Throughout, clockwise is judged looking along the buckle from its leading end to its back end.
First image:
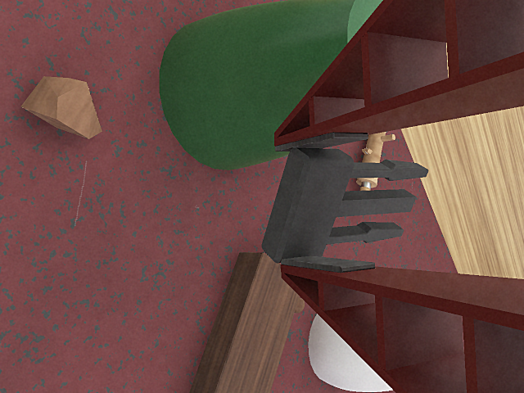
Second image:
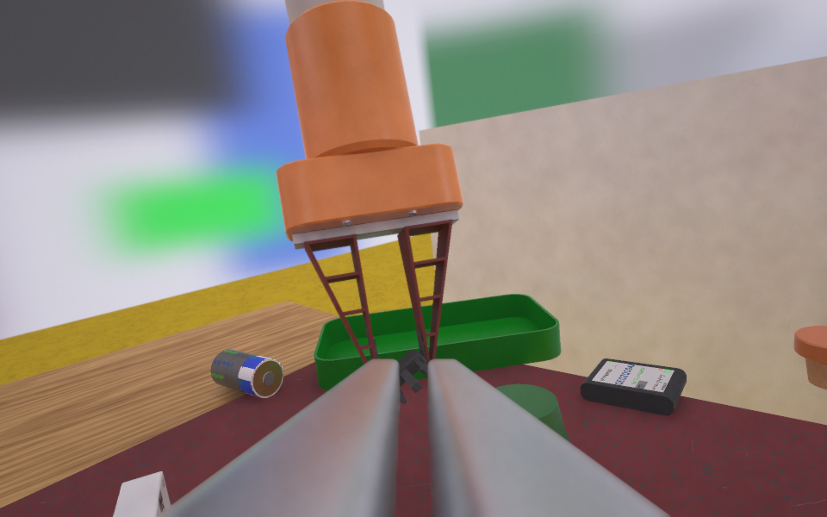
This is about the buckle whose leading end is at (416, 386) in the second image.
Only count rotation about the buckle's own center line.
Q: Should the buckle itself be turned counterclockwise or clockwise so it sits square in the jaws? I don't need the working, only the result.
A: clockwise
